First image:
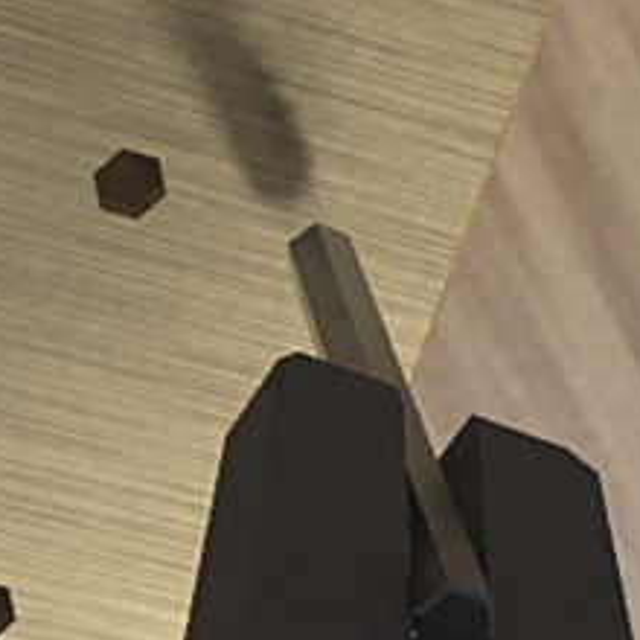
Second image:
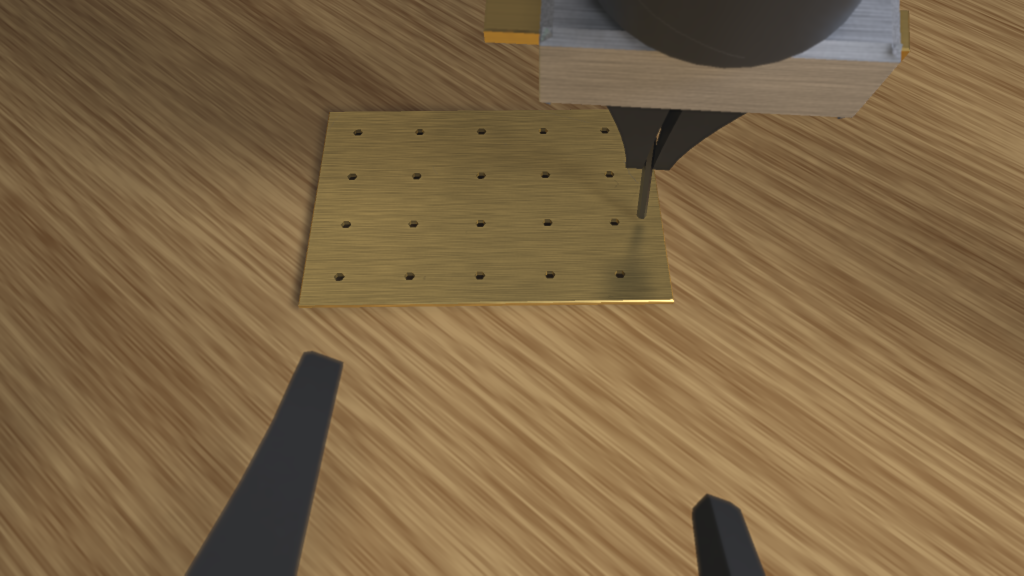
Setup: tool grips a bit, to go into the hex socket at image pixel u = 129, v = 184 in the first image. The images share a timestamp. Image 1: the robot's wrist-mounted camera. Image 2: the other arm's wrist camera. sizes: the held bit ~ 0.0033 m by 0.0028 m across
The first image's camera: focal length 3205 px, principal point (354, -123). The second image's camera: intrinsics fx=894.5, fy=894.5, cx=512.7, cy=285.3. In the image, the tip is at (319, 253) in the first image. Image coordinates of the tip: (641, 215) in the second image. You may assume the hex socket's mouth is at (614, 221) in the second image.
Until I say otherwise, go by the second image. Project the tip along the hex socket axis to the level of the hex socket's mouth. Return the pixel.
(640, 221)
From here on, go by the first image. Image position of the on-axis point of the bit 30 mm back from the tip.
(425, 548)
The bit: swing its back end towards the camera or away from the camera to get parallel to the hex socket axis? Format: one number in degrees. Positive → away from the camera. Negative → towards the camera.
1
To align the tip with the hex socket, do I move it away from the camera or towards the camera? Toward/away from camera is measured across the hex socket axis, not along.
towards
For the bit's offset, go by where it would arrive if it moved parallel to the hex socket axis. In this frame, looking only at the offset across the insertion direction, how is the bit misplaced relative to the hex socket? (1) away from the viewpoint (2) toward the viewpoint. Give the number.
1
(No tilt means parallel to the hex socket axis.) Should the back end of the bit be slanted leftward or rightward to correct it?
It should be slanted rightward.
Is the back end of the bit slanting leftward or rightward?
It slants leftward.
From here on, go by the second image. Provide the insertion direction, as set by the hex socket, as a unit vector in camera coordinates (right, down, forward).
[0.00, 0.60, 0.80]
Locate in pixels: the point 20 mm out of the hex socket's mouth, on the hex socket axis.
(620, 180)
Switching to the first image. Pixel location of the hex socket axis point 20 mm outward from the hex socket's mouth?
(181, 355)
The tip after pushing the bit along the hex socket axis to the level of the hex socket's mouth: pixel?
(309, 231)
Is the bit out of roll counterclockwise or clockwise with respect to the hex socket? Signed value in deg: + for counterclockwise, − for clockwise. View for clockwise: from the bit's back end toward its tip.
-5
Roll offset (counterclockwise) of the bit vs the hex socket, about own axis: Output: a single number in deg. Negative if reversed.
-5
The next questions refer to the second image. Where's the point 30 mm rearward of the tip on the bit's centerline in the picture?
(649, 152)
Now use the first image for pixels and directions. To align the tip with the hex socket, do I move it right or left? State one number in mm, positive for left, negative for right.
7.0
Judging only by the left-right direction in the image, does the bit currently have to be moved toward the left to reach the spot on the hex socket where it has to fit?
Yes
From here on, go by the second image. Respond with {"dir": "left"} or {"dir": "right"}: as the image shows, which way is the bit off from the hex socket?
{"dir": "right"}
